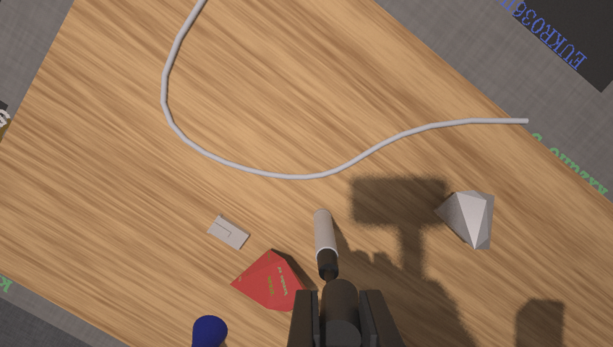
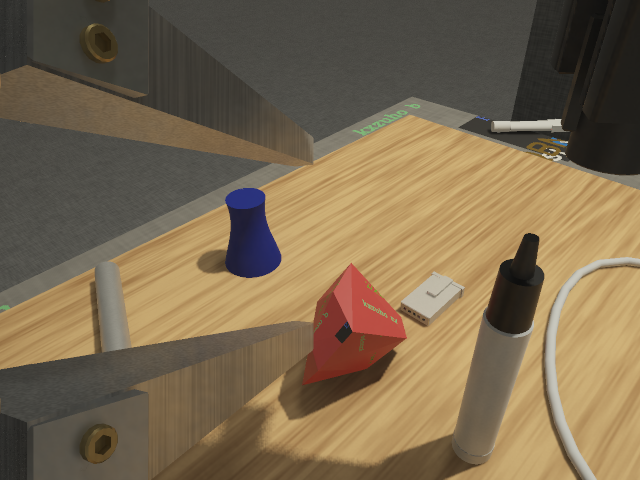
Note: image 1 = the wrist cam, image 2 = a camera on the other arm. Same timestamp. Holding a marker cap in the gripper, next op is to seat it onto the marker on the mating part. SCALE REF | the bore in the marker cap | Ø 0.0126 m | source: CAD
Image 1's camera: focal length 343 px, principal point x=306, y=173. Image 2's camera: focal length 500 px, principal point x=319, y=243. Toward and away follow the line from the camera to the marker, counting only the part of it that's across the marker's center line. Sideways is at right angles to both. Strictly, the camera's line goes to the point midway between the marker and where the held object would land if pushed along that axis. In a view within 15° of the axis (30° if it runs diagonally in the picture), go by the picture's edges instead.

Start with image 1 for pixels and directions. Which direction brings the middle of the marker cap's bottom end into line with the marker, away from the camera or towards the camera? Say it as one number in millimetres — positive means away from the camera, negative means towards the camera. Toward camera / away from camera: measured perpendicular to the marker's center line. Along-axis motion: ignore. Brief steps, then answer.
Image 1: leading end at x=339, y=294, marker at x=330, y=284
Image 2: leading end at x=605, y=160, marker at x=531, y=237
Let g be the gap along the axis, d the offset away from image 1's camera, and s the offset to the right in image 1
s ≈ 3.9 mm
In image 1 it looks 4.8 mm out along the axis: 0.55 g + 0.84 d - 0.02 s = 4.8
In image 2 it looks 18.9 mm out along the axis: 0.83 g - 0.25 d - 0.5 s = 18.9
Solving: g = 22.4 mm, d = -8.9 mm
Final answer: 8.9

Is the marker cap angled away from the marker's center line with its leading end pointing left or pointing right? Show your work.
Leading end at x=339, y=294
20 mm back along its center line: x=339, y=324
If it were straight, that would be at x=344, y=326
The difference has a component of 5.3 px left
At about 2.63 px/mm, that's 5.3 / 2.63 = 2.0 mm
Its rear end leans asin(2.0 / 20) = 6° that way, so its leading end points right
Final answer: Right

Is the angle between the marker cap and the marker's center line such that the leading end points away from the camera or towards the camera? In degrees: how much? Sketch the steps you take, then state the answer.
If it were straight, the marker cap would be seen about 35° from end-on
It's seen about 32° from end-on
Its rear end leans 35 - 32 = 3° towards the camera, so its leading end points away from the camera
Final answer: 3 degrees away
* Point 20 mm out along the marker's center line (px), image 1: x=333, y=309
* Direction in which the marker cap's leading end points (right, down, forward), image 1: [0.11, -0.22, 0.97]
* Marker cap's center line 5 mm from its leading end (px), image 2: x=613, y=137
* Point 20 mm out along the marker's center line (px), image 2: x=553, y=163
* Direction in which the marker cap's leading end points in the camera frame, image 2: [-0.03, 0.85, 0.52]
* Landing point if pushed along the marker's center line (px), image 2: x=575, y=246
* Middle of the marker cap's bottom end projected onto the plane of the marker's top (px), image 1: x=335, y=267
